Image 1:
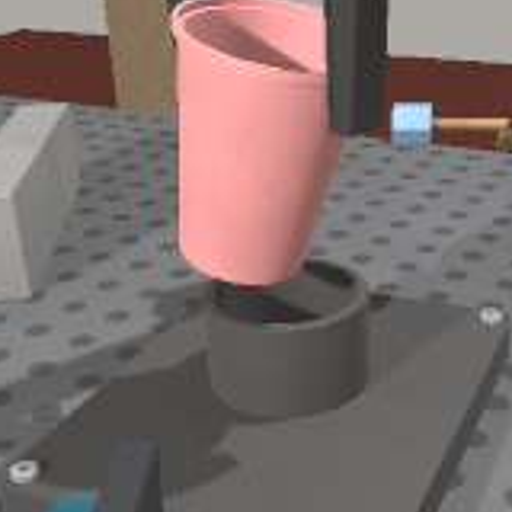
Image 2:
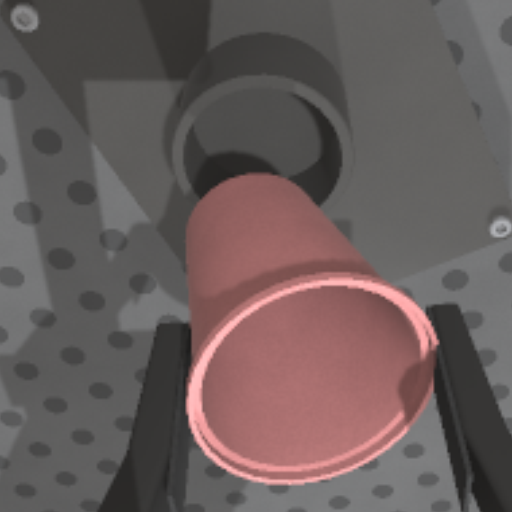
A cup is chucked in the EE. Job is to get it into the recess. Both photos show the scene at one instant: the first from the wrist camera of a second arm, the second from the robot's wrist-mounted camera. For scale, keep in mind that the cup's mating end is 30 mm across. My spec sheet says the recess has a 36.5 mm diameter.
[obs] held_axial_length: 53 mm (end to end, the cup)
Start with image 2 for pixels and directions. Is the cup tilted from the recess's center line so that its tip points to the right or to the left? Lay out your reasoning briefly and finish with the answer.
Tip at [252, 234]
50 mm back along its center line: [312, 376]
If it were straight, that would be at [242, 401]
The difference has a component of 68.1 px to the right
At about 5.8 px/mm, that's 68.1 / 5.8 = 11.7 mm
Its rear end leans asin(11.7 / 50) = 14° that way, so its tip points to the left
So: left

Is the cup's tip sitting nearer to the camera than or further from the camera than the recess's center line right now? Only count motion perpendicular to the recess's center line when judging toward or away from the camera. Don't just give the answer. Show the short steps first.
Image 2: tip at [252, 234], recess at [262, 160]
Image 1: tip at [242, 249], recess at [285, 289]
Let g be the gap along the axis, d the offset away from image 2's camera, and s the offset to the right in image 2
s ≈ -1.4 mm
In image 2 it looks 16.4 mm out along the axis: 0.5 g + 0.87 d + 0.01 s = 16.4
In image 1 it looks 10.3 mm out along the axis: 0.9 g - 0.24 d - 0.36 s = 10.3
Solving: g = 13.8 mm, d = 10.9 mm
So: further

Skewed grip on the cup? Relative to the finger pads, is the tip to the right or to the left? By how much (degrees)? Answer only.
left, 13°

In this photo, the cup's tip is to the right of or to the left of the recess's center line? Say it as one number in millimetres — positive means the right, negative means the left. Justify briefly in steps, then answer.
Tip at [252, 234], recess at [262, 160]
Gap along the axis ≈ 13.8 mm
Pushed straight in, it lands at [254, 200]
Its miss has a component of 6.2 px to the left
Scale that way ≈ 4.29 px/mm
Offset = 6.2 / 4.29 = 1.4 mm
So: -1.4

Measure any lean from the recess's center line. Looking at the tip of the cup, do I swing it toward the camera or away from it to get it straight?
Toward

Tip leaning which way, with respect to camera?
Away from the camera.
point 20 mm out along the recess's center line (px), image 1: [281, 215]
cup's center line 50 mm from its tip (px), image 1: [275, 47]
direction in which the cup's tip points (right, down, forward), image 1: [-0.18, 0.80, 0.57]
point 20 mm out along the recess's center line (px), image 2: [260, 208]
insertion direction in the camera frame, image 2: [-0.01, -0.58, 0.81]
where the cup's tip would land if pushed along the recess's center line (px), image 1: [246, 300]

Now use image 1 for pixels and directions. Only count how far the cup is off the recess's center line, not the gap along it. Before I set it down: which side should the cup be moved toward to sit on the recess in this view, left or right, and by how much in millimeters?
Right, 10.1 millimeters

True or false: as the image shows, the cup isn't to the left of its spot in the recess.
False
